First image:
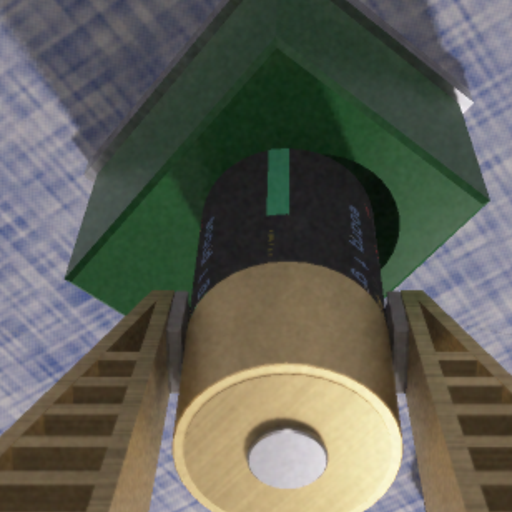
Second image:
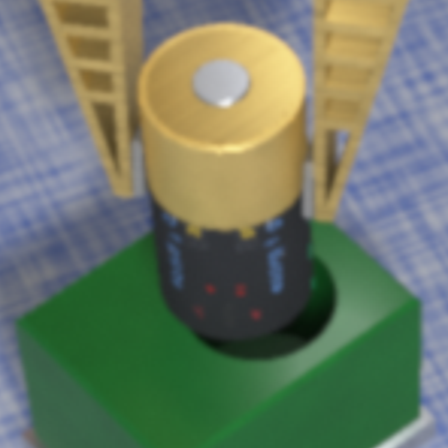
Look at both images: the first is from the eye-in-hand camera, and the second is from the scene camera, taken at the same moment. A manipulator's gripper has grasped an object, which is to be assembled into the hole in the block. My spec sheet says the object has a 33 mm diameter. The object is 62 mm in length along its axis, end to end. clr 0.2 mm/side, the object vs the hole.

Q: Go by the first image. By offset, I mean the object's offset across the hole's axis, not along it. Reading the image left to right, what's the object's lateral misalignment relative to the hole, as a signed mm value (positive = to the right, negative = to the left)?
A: -5.2 mm
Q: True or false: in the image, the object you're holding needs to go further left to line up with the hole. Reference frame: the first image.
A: False
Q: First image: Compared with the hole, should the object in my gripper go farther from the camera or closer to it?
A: It should go farther from the camera.
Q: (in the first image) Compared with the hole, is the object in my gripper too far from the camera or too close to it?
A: It's too close to the camera.
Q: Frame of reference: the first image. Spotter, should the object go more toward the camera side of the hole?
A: No
